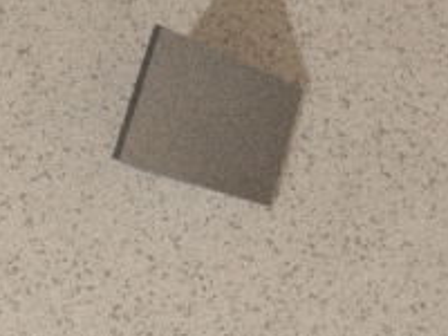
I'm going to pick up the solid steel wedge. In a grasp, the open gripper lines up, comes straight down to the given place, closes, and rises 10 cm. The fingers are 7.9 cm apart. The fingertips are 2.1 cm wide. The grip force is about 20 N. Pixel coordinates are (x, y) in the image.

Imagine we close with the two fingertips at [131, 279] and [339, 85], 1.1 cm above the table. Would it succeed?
No.
